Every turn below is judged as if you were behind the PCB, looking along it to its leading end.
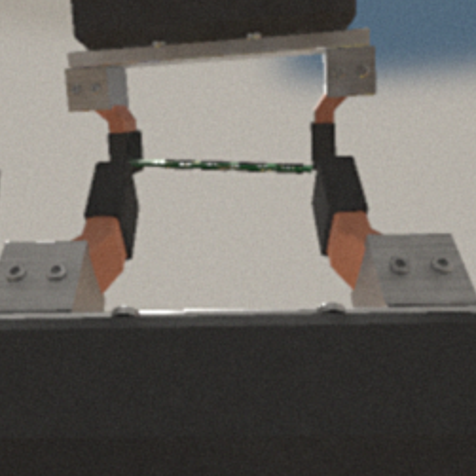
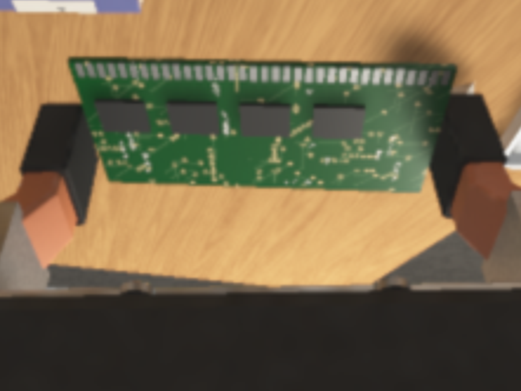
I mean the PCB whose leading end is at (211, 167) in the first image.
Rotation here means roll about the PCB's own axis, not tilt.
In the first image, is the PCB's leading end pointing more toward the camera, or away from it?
Toward
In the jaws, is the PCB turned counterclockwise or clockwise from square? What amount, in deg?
Counterclockwise, 4°
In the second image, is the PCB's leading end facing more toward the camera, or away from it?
Toward
